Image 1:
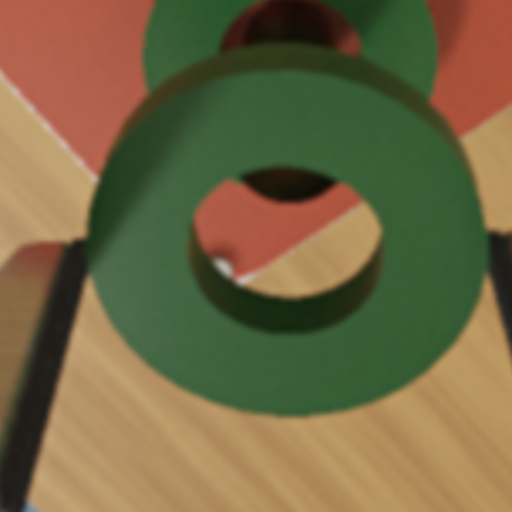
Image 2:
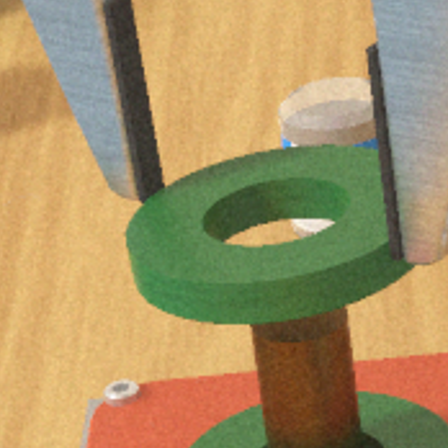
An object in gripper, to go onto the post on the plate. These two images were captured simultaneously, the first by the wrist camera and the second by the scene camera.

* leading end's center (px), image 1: (287, 216)
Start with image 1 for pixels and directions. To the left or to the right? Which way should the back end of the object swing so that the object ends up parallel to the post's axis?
right
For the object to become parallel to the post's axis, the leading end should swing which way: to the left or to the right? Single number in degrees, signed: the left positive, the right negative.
2
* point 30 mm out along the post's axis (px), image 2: (276, 145)
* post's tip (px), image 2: (298, 318)
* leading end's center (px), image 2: (282, 252)
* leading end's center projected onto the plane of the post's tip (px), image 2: (291, 321)
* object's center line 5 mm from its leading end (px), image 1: (286, 241)
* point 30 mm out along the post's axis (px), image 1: (291, 302)
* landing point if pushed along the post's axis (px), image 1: (287, 162)
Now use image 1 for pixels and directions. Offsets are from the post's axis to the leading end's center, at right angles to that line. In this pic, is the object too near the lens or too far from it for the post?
Too far
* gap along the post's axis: 12.4 mm
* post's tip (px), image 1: (290, 153)
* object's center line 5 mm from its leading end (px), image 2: (277, 223)
